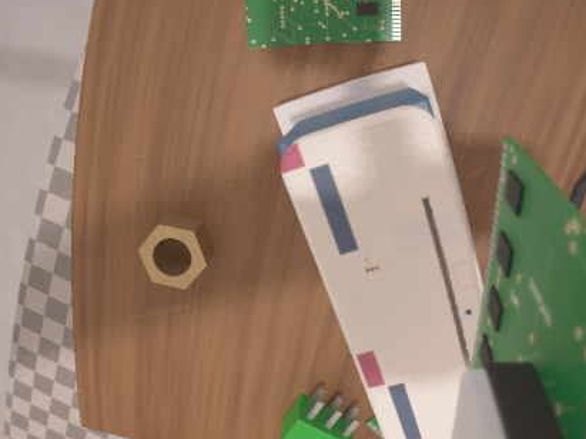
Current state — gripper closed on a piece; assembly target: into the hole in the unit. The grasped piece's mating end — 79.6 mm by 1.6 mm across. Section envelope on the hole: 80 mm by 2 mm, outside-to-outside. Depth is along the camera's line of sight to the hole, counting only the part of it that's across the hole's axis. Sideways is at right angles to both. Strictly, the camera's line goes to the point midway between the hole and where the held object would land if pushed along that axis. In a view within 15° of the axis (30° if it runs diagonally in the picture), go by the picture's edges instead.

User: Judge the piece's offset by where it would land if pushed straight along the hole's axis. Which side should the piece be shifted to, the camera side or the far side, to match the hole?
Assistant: The far side, 20.0 mm.
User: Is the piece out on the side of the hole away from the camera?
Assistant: No
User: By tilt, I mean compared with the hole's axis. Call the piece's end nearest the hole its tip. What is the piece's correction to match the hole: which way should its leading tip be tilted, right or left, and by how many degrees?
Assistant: Left, 3 degrees
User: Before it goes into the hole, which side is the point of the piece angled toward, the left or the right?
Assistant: It's angled toward the right.
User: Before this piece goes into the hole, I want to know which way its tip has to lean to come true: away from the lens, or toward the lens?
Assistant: Away from the lens
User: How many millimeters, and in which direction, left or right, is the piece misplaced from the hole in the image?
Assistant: 10.8 mm, right
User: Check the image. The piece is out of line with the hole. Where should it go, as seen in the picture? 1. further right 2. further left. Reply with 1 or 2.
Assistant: 2
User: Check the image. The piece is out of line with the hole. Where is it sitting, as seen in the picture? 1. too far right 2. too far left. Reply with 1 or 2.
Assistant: 1
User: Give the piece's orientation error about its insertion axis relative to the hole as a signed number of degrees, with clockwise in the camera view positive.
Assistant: 18°
